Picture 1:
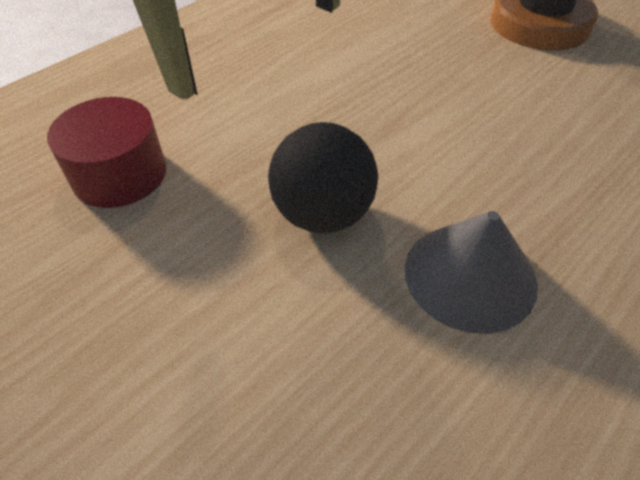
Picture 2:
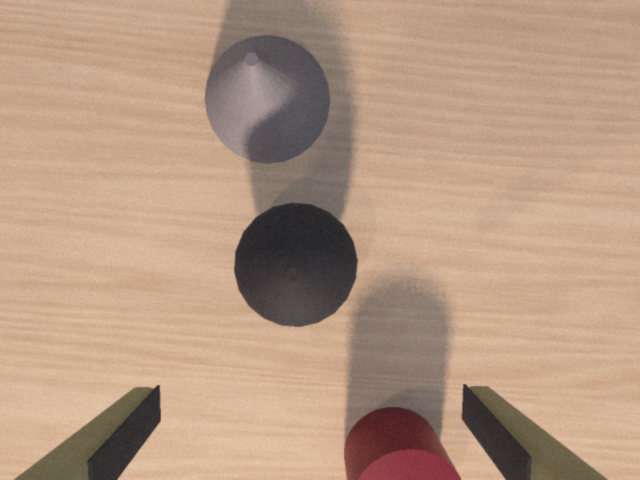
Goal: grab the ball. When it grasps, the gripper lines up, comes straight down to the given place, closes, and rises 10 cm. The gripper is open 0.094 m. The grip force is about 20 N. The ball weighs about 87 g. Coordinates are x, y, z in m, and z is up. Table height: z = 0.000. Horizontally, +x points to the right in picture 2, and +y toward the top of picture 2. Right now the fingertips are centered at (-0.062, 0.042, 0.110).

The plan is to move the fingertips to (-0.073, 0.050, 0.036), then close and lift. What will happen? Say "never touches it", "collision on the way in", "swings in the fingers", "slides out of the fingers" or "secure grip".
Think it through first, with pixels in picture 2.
Open fingertips: (203, 310) and (380, 310)
Their height above the table: 0.036 m
Way in: clear.
The fingers overlap it by 0.023 m from their tips.
They meet a corner or a slope.
That's too steep for friction to hold.
Answer: slides out of the fingers

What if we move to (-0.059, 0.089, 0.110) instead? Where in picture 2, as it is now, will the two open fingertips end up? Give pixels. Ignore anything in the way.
(167, 250) and (478, 251)

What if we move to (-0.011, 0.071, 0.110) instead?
(326, 311) and (627, 311)

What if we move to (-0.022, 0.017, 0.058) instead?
(298, 389) and (494, 388)
